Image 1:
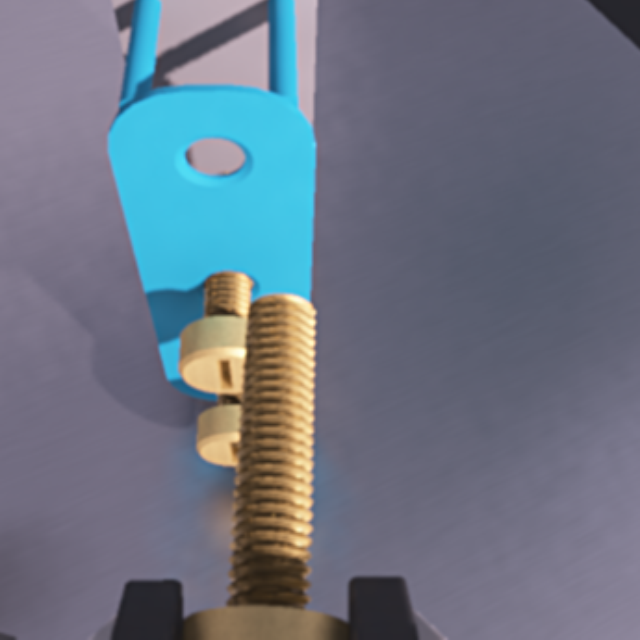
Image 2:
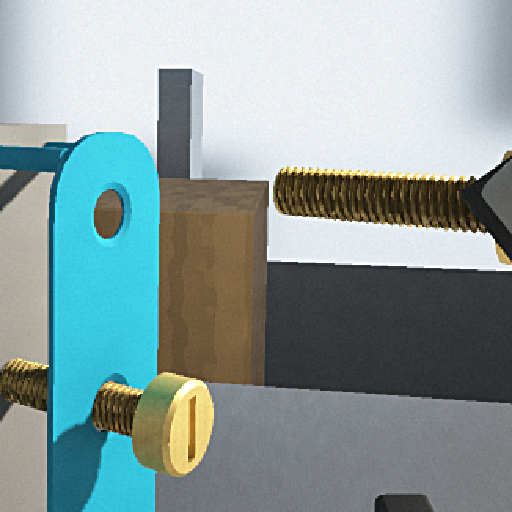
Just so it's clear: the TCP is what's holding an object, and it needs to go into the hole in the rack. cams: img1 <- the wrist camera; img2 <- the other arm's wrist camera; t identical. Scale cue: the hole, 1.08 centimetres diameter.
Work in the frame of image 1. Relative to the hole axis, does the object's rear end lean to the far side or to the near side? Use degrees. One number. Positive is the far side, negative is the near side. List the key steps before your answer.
Tip at [280, 309]
30 mm back along its center line: [271, 520]
If it were straight, that would be at [283, 521]
The difference has a component of 0.0 px to the near side
At about 2.58 px/mm, that's 0.0 / 2.58 = 0.0 mm
Its rear end leans asin(0.0 / 30) = 0° that way
So: 0
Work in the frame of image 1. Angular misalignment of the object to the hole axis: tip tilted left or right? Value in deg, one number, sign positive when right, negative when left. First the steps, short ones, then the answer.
Tip at [280, 309]
30 mm back along its center line: [271, 520]
If it were straight, that would be at [283, 521]
The difference has a component of 11.4 px left
At about 8.16 px/mm, that's 11.4 / 8.16 = 1.4 mm
Its rear end leans asin(1.4 / 30) = 3° that way, so its tip points right
So: 3
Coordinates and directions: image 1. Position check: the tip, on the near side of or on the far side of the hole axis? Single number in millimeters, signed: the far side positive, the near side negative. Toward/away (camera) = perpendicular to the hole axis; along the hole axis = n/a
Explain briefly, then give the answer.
Image 1: tip at [280, 309], hole at [214, 162]
Image 2: tip at [283, 190], hole at [112, 214]
Let g be the gap along the axis, d the offset away from image 1's camera, and s the offset to the right in image 1
s ≈ 11.0 mm
In image 1 it looks 20.9 mm out along the axis: 0.75 g + 0.65 d - 0.03 s = 20.9
In image 2 it looks -8.2 mm across the axis (down is positive): 0.99 d - 0.11 s = -8.2
Solving: g = 34.4 mm, d = -7.1 mm
So: -7.1
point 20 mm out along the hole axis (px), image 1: [209, 255]
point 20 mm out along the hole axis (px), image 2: [192, 222]
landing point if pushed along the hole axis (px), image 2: [143, 180]
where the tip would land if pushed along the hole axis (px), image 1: [278, 136]
